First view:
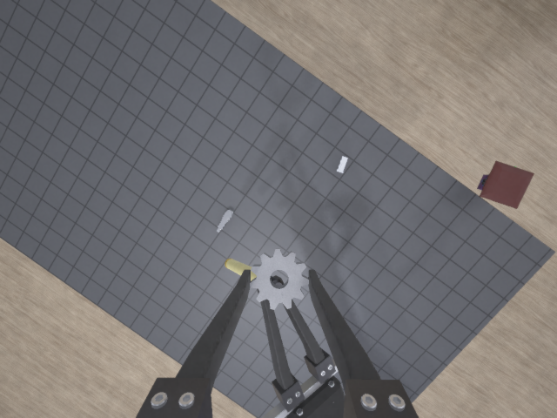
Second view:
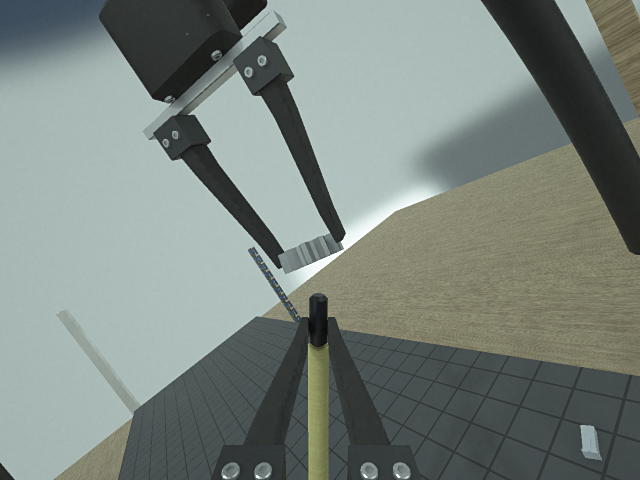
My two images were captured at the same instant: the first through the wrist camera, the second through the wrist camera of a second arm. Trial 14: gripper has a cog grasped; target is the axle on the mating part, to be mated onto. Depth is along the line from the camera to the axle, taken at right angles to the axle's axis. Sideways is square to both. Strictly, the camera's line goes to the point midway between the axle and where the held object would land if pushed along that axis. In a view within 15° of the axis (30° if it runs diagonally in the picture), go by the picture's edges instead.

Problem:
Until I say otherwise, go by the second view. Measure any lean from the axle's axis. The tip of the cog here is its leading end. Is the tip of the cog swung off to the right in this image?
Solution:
Yes.
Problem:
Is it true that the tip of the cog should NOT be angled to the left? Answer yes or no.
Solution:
no
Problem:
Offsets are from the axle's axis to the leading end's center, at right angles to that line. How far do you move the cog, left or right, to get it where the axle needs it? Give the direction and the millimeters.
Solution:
1.9 mm right
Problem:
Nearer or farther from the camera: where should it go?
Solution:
nearer
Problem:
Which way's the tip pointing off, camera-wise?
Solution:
Toward the camera.
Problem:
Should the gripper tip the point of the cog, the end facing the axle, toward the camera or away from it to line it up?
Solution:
Away from it
